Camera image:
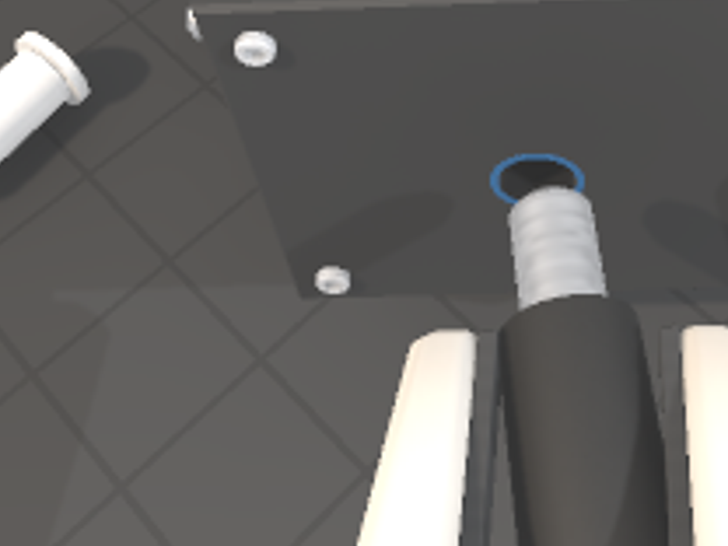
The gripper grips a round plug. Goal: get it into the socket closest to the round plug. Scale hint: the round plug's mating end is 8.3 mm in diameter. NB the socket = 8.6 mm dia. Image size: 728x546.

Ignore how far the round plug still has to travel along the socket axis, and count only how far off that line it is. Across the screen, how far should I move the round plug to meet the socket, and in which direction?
1.3 mm to the left

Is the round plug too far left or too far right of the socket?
right

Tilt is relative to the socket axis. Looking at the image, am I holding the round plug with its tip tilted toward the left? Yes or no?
Yes

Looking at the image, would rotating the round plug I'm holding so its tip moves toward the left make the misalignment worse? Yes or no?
Yes

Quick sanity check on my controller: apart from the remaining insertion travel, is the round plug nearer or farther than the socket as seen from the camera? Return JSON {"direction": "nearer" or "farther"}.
{"direction": "nearer"}
